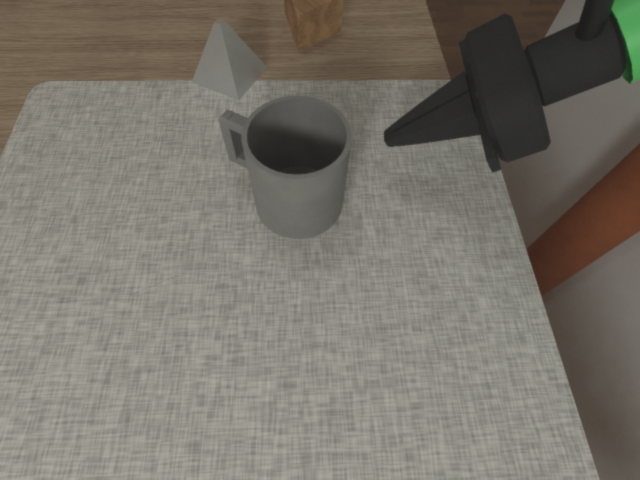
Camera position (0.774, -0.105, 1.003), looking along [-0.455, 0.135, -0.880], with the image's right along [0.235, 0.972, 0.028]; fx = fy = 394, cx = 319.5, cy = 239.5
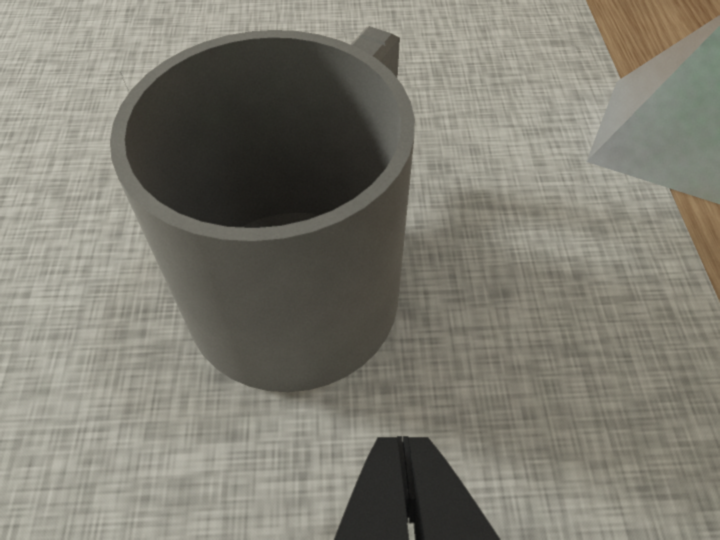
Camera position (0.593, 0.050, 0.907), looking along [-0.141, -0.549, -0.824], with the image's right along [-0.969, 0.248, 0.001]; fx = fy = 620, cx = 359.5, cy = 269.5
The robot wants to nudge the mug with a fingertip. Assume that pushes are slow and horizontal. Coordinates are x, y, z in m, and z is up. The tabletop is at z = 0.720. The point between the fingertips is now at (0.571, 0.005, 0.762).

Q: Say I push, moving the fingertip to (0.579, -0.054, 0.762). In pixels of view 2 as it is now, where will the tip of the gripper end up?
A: (315, 258)

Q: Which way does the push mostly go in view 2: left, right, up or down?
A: up

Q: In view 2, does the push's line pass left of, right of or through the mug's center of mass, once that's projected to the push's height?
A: Through it

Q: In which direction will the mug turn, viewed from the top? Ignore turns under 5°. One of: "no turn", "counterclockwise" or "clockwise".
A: no turn
